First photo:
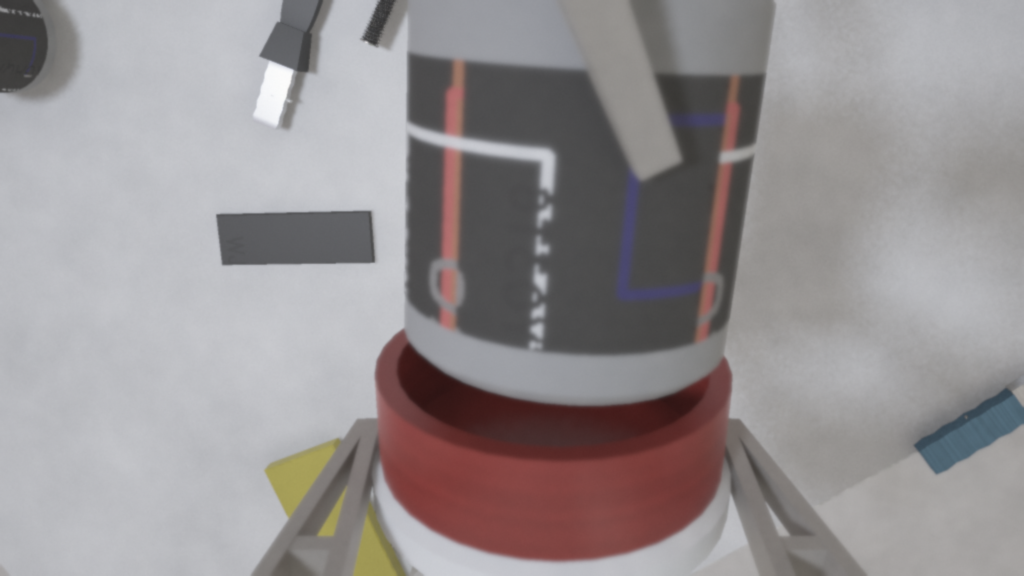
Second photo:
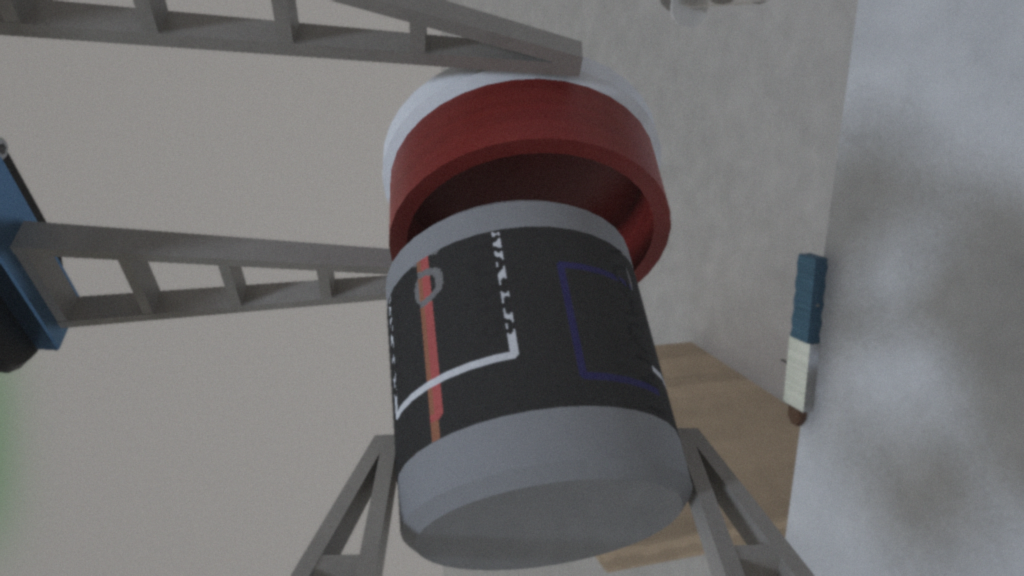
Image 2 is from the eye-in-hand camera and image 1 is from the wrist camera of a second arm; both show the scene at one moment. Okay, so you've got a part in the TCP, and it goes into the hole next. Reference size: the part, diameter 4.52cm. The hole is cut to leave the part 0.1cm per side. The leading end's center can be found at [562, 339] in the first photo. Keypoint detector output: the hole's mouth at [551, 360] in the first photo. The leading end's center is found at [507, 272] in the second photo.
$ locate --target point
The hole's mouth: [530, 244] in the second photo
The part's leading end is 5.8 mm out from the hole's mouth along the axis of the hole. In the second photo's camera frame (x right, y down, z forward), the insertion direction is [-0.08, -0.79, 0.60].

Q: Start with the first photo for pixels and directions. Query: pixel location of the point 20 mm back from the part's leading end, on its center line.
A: [572, 203]

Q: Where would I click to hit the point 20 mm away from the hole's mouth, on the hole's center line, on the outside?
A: [554, 235]

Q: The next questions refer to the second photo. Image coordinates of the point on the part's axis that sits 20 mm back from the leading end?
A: [522, 366]

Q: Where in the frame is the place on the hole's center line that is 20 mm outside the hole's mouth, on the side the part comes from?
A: [541, 330]

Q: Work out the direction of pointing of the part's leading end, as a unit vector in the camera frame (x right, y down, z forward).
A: [-0.14, -0.82, 0.55]

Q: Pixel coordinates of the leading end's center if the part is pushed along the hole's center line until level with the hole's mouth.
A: [505, 248]

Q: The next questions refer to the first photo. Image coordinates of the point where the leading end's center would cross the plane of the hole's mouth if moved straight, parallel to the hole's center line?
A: [561, 375]

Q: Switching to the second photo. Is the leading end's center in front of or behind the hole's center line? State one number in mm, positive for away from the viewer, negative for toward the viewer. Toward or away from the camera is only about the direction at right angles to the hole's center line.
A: 0.3

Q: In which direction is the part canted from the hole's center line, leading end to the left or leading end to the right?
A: left

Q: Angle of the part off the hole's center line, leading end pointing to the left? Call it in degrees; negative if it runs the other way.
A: 3

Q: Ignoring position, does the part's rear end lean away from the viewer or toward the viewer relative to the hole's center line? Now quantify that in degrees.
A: 4 degrees away

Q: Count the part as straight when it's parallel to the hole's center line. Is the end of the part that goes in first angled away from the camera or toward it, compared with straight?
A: toward

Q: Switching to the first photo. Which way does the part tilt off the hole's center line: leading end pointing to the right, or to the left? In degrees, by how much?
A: 3 degrees left

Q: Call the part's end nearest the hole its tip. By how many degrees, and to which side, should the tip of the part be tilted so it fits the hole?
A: 3° to the right
